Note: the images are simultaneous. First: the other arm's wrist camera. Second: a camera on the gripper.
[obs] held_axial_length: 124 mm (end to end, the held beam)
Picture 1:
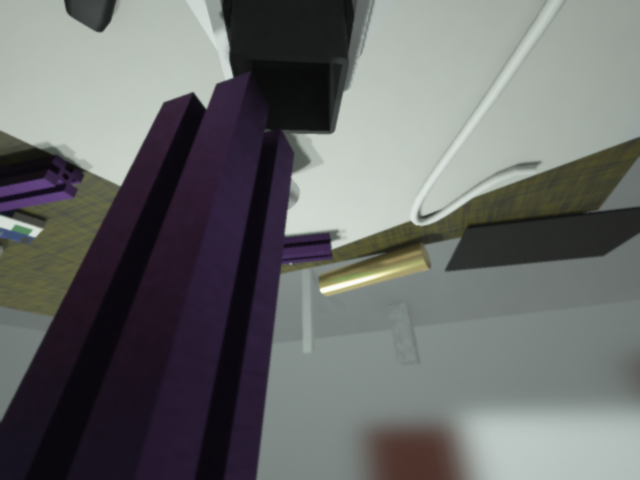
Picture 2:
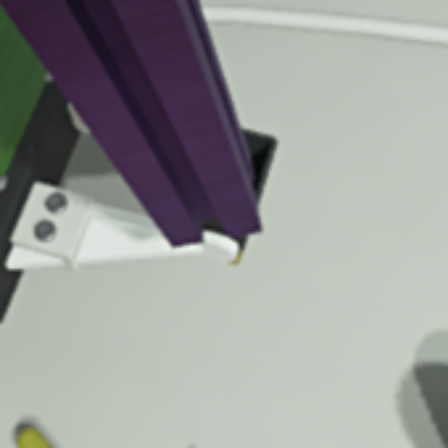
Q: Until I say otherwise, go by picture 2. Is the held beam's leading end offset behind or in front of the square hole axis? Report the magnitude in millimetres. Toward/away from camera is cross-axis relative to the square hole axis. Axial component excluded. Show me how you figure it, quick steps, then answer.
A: Picture 2: tip at (210, 199), square hole at (219, 165)
Picture 1: tip at (234, 129), square hole at (290, 100)
Let g be the gap along the axis, d the offset away from picture 2's camera, and s the offset to the right in picture 2
s ≈ -0.4 mm
In picture 2 it looks -7.7 mm out along the axis: 0.45 g + 0.89 d = -7.7
In picture 1 it looks 6.1 mm out along the axis: 0.74 g - 0.08 d + 0.67 s = 6.1
Solving: g = 7.3 mm, d = -12.3 mm
Final answer: 12.3 mm in front
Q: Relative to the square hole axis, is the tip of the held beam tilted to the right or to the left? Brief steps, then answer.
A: Tip at (210, 199)
50 mm back along its center line: (155, 85)
If it were straight, that would be at (233, 75)
The difference has a component of 75.5 px to the left
At about 6.07 px/mm, that's 75.5 / 6.07 = 12.4 mm
Its tail end leans asin(12.4 / 50) = 14° that way, so its tip points to the right
Final answer: right
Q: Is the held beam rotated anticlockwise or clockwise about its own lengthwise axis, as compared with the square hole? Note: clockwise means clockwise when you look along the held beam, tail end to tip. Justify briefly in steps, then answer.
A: Across its tip, its midline runs from (167, 207) to (255, 190)
Matched to the square hole, that would run from (169, 190) to (254, 208)
So it's rolled about 24° anticlockwise
Final answer: anticlockwise
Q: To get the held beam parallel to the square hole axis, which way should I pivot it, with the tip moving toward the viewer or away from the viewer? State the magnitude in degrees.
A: 4° toward
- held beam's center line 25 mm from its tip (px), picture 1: (207, 224)
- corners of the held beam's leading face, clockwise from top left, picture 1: (163, 102), (250, 71), (294, 153), (222, 170)
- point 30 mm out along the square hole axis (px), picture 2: (231, 99)
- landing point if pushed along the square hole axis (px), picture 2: (208, 212)
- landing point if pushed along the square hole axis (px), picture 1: (235, 102)
